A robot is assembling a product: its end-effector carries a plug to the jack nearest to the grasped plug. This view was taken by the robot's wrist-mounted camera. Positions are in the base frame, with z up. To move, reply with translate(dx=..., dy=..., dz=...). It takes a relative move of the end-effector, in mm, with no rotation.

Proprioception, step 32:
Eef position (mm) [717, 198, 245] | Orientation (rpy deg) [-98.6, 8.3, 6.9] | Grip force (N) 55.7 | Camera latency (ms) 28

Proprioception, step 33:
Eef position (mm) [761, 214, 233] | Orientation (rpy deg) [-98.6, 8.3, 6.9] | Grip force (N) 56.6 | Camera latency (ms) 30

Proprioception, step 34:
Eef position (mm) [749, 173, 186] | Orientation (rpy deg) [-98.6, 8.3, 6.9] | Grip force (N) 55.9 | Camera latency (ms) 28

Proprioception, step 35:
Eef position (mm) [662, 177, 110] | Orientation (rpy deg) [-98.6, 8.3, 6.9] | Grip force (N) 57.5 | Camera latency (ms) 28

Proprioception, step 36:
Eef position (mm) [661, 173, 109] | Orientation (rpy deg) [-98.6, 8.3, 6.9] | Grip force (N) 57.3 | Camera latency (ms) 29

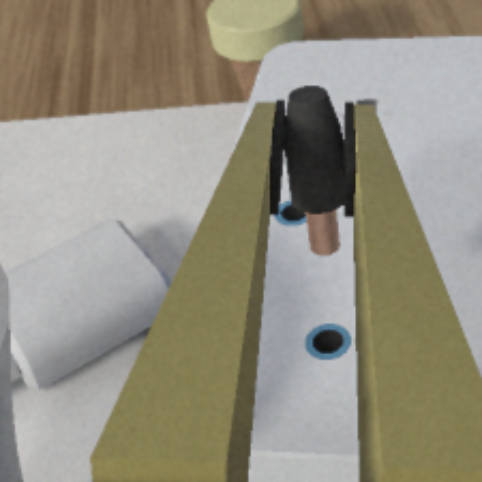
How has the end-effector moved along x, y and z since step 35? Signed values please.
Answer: [-1, -4, -1]
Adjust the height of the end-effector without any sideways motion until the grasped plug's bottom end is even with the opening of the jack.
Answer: translate(dx=0, dy=0, dz=-26)
